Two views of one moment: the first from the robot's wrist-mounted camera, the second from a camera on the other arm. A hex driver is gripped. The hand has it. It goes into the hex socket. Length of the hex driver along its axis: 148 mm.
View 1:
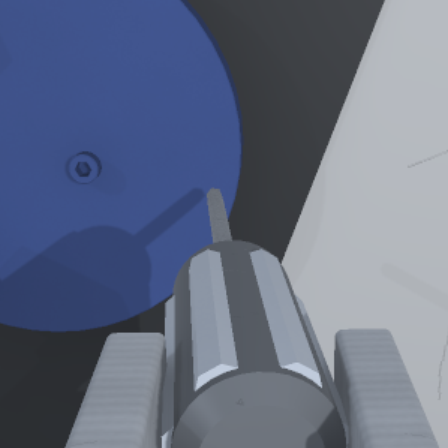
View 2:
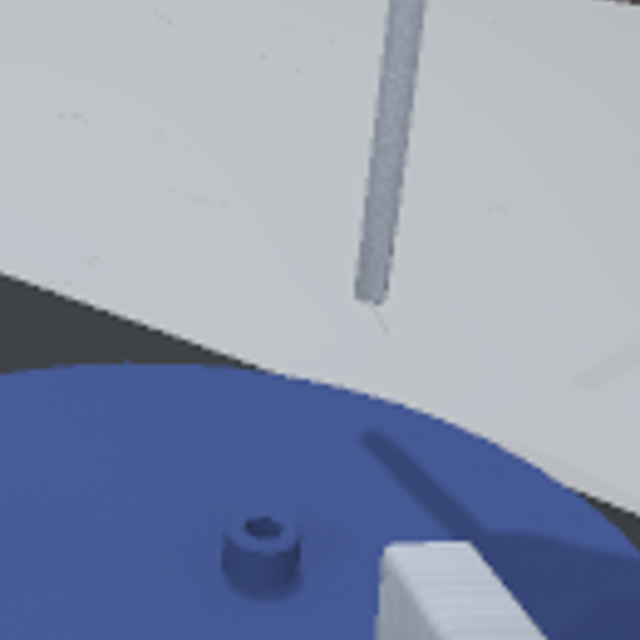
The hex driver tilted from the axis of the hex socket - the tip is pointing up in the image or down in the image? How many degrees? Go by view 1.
up, 0.4°
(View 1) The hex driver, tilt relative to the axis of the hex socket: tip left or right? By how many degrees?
left, 6.2°
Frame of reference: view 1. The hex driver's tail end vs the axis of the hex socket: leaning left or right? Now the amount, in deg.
right, 6.2°
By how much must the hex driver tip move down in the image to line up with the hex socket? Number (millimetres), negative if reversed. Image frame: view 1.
-5.0
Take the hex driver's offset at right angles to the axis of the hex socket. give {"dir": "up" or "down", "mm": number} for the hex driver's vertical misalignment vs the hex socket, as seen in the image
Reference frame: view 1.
{"dir": "down", "mm": 5.0}
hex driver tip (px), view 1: (214,194)
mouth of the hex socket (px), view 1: (83,169)
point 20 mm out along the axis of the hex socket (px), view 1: (67,184)
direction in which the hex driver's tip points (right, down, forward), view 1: [-0.14, -0.37, 0.92]
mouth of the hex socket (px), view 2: (263,527)
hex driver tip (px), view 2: (369,299)
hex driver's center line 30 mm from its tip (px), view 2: (400,57)
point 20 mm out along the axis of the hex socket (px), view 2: (279,360)
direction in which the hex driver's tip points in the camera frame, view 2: [-0.06, 0.87, 0.49]
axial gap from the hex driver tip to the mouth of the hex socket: 10.8 mm
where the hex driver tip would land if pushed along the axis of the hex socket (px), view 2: (360,377)
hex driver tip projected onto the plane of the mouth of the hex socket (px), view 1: (217,186)
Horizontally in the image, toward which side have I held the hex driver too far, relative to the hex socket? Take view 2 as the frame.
The right.
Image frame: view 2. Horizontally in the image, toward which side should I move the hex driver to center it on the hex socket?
The left.
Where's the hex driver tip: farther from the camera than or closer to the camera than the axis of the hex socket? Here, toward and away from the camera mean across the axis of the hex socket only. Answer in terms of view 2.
farther
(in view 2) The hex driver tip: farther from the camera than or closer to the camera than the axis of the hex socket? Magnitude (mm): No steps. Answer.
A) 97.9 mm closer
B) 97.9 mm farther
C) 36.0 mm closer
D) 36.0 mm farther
D
